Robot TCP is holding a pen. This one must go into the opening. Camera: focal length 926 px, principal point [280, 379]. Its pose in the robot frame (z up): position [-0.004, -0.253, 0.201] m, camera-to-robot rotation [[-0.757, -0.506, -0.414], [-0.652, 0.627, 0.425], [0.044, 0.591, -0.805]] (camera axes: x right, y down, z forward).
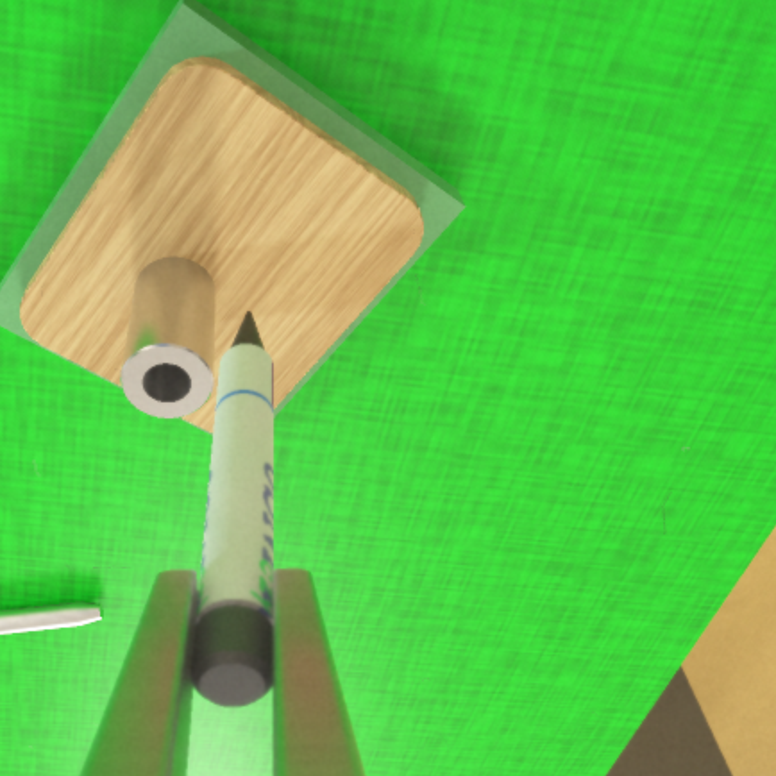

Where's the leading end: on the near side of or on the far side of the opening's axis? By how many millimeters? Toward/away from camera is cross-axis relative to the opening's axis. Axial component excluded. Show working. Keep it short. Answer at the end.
Leading end at [249, 312], opening at [166, 383]
Gap along the axis ≈ 0.2 mm
Pushed straight in, it lands at [249, 312]
Its miss has a component of 73.9 px to the near side
Scale that way ≈ 4.21 px/mm
Offset = 73.9 / 4.21 = 17.6 mm
Final answer: 17.6 mm to the near side
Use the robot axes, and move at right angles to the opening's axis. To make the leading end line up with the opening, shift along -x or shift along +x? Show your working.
Move right ≈ -15.6 mm, along [-0.80, -0.59, 0.00]
Move to the far side ≈ 17.6 mm, along [-0.59, 0.80, 0.00]
x: -15.6 × -0.8 + 17.6 × -0.59 = 2.1 mm
Final answer: +x
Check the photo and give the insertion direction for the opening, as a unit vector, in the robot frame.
[0.00, 0.00, -1.00]
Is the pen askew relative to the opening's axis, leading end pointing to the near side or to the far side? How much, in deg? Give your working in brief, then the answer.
Leading end at [249, 312]
50 mm back along its center line: [241, 476]
If it were straight, that would be at [254, 493]
The difference has a component of 15.8 px to the near side
At about 5.05 px/mm, that's 15.8 / 5.05 = 3.1 mm
Its rear end leans asin(3.1 / 50) = 4° that way, so its leading end points to the far side
Final answer: 4 degrees to the far side
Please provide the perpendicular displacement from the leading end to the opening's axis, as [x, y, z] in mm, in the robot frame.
[2.1, 23.4, 0.0]
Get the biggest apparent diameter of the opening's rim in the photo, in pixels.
49
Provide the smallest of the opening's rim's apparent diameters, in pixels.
39
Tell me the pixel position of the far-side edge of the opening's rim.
[166, 402]
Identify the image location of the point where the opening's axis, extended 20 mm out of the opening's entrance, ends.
[160, 448]
